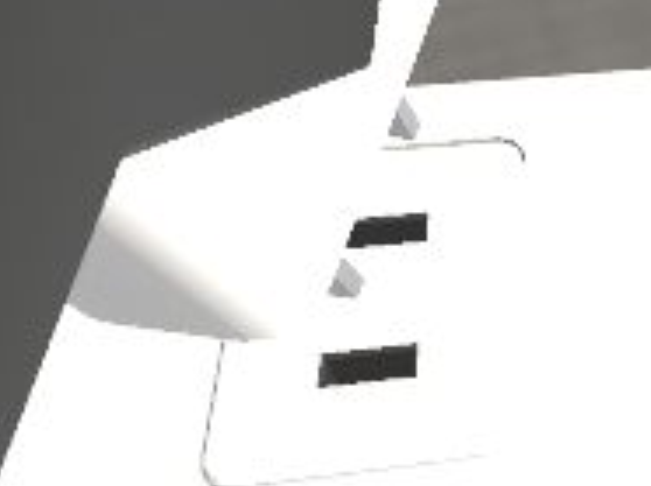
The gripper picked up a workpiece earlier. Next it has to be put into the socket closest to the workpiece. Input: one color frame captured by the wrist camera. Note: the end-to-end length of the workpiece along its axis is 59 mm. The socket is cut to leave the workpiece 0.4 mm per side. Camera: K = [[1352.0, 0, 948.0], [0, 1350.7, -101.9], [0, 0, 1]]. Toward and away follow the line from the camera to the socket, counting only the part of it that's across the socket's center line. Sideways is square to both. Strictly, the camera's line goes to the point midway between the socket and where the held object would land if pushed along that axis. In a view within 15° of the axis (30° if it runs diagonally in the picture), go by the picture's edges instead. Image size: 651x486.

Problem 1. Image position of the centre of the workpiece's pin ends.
(351, 204)
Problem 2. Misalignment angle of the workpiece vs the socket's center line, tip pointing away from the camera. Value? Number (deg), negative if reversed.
6
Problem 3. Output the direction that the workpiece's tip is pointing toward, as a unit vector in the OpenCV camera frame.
[-0.08, 0.55, 0.83]
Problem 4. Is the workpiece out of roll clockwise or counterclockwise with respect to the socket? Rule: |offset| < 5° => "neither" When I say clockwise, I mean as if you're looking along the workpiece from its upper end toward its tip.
clockwise
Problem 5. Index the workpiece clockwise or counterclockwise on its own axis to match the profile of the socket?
counterclockwise
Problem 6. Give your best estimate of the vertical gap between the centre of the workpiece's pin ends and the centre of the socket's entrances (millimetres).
19 mm
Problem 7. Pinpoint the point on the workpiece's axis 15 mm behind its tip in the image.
(286, 124)
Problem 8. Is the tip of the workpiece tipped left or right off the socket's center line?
right
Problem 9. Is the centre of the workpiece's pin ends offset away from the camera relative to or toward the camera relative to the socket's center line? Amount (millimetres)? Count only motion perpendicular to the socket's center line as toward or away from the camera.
toward, 2 mm
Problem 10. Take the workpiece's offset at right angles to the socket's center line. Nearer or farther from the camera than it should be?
nearer
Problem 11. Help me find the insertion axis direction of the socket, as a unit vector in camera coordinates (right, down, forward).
[-0.13, 0.67, 0.73]
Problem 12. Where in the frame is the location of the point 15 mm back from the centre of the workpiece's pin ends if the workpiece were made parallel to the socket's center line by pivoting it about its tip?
(309, 93)
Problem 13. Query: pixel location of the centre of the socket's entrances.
(375, 295)
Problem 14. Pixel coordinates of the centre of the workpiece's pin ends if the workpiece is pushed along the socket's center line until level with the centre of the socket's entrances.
(393, 314)
